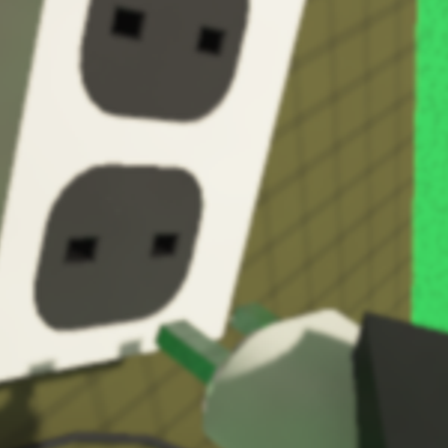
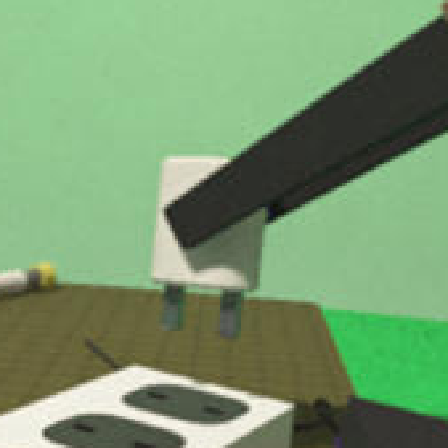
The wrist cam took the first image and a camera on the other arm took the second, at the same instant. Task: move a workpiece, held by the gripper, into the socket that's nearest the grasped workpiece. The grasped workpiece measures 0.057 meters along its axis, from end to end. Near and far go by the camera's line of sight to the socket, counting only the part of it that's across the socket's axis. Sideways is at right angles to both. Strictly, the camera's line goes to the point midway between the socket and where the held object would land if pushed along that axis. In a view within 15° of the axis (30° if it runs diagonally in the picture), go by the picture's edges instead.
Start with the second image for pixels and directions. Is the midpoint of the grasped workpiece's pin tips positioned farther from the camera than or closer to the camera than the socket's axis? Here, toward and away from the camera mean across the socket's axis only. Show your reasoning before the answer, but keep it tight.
The second image: tip at (199, 333), socket at (185, 402)
The first image: tip at (206, 320), socket at (125, 247)
Let g be the gap along the axis, d the offset away from the second image's camera, and s the offset to the right in the second image
s ≈ 2.8 mm
In the second image it looks 23.6 mm out along the axis: 0.95 g + 0.32 d = 23.6
In the first image it looks 5.2 mm across the axis (down is positive): 0.64 d + 0.77 s = 5.2
Solving: g = 23.2 mm, d = 4.8 mm
So: Farther
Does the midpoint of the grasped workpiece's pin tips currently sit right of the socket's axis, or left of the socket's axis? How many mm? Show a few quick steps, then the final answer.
Tip at (199, 333), socket at (185, 402)
Gap along the axis ≈ 23.3 mm
Pushed straight in, it lands at (194, 399)
Its miss has a component of 8.1 px right
Scale that way ≈ 2.95 px/mm
Offset = 8.1 / 2.95 = 2.7 mm
So: 2.7 mm right
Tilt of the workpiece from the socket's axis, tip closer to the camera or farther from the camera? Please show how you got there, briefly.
If it were straight, the workpiece would be seen about 76° from end-on
It's seen about 87° from end-on
Its rear end leans 87 - 76 = 11° farther from the camera, so its tip points closer to the camera
So: Closer
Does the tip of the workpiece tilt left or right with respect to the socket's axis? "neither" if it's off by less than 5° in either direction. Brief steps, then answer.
Tip at (199, 333)
50 mm back along its center line: (214, 184)
If it were straight, that would be at (210, 183)
The difference has a component of 3.4 px right
At about 3.05 px/mm, that's 3.4 / 3.05 = 1.1 mm
Its rear end leans asin(1.1 / 50) = 1° that way, so its tip points left
So: neither
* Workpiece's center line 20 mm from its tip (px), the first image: (291, 382)
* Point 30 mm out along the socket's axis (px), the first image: (241, 304)
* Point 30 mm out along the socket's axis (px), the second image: (192, 316)
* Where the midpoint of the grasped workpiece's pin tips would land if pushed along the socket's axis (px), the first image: (119, 274)
